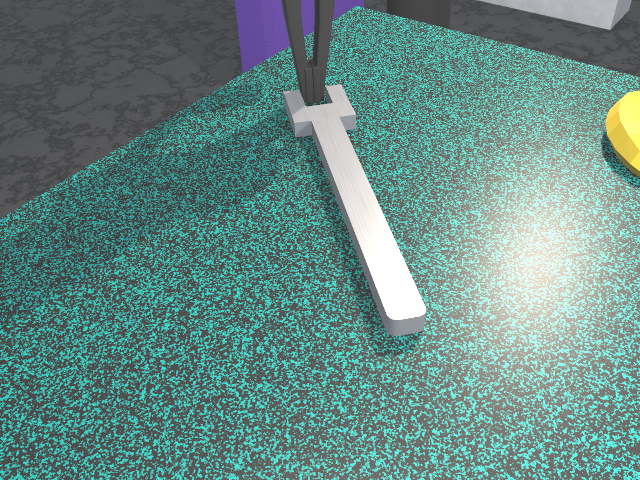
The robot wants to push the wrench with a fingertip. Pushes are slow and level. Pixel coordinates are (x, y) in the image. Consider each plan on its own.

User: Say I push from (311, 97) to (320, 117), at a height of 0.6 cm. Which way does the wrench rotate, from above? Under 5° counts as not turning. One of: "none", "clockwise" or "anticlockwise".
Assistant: none

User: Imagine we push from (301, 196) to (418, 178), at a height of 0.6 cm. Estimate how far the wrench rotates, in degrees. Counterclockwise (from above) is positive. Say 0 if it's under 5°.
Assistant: 28

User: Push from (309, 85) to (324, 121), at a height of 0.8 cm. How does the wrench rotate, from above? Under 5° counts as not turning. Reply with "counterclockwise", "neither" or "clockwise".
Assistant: neither

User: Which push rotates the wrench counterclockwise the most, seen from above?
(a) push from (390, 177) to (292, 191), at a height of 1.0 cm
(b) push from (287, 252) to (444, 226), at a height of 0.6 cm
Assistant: (b)

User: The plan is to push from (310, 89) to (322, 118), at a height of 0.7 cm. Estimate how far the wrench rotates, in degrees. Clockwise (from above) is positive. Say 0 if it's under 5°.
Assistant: 0
